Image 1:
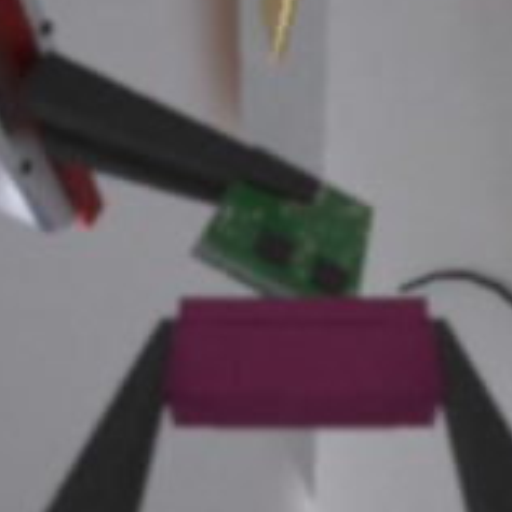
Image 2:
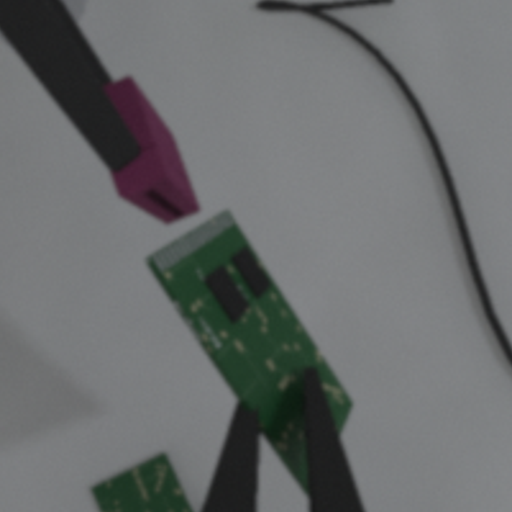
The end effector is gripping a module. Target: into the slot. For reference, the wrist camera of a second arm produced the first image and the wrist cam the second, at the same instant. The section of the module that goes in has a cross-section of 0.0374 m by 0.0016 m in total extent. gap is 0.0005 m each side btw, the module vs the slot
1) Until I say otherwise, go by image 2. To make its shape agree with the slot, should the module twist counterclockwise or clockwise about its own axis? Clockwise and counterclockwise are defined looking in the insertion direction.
Clockwise

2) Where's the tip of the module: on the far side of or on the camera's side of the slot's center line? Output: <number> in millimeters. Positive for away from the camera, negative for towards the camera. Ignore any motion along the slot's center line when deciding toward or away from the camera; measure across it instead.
-7.0

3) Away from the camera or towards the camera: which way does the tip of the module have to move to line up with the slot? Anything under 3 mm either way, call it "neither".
Away

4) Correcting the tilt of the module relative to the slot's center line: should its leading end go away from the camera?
Yes

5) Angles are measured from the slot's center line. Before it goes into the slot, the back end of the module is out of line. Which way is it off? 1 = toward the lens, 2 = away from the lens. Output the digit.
2

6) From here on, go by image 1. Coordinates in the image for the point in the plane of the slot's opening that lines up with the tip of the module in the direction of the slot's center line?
[269, 328]

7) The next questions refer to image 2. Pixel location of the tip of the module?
[190, 231]

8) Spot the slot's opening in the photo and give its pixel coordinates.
[166, 205]

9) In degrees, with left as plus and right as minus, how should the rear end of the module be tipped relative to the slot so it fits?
+13°

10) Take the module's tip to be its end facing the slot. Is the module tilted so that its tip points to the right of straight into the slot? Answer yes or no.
no

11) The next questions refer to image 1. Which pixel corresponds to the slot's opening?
[303, 314]

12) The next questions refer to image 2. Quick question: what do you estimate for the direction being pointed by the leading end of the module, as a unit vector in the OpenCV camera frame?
[-0.54, -0.84, -0.07]

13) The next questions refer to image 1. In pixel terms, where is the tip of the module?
[271, 296]

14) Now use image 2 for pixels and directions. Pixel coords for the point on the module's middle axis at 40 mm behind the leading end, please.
[287, 378]

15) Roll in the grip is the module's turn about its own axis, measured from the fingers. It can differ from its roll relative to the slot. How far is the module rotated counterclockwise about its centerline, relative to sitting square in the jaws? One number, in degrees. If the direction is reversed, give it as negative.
23

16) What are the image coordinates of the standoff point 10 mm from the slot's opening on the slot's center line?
[181, 245]

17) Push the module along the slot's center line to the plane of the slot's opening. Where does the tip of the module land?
[177, 194]

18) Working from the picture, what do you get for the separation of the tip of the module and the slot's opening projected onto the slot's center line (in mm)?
8.8 mm

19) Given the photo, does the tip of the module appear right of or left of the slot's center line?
Right

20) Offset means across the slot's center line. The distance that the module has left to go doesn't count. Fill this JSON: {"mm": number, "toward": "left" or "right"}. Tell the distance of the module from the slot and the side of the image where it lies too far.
{"mm": 3.1, "toward": "right"}

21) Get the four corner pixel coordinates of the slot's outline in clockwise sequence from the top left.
[141, 193], [153, 188], [186, 214], [176, 218]
